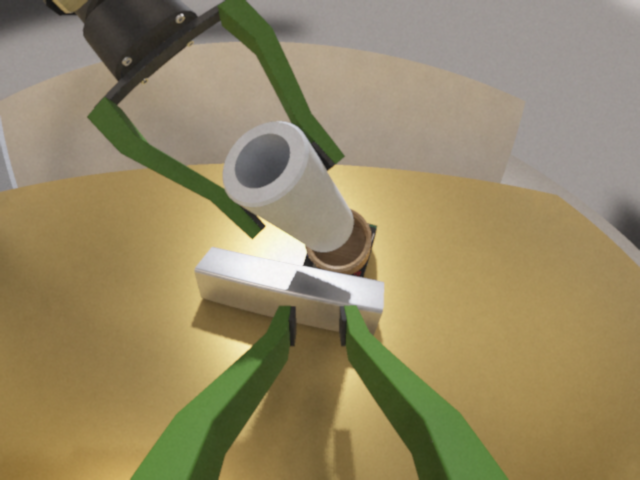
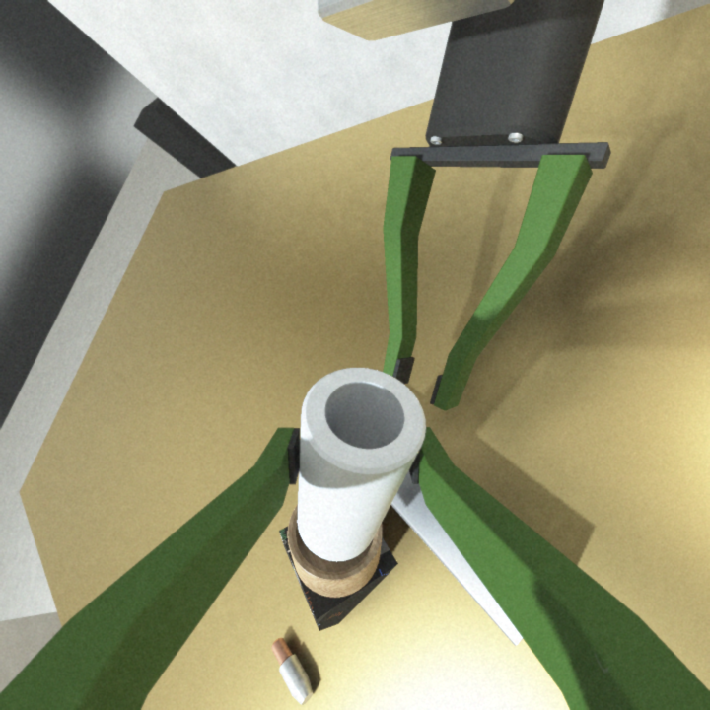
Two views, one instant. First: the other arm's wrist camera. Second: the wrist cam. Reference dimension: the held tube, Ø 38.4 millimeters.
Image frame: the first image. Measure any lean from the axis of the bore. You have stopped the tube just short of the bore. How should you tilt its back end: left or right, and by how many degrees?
Right, 9°
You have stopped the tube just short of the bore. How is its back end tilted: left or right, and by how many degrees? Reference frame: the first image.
Left, 9°
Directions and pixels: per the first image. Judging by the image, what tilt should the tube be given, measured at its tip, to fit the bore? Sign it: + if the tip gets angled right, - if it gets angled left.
-9°
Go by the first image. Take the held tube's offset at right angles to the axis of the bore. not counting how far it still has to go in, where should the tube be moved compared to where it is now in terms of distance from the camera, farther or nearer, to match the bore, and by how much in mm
nearer, 4.7 mm
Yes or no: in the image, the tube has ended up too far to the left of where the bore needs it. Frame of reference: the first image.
Yes
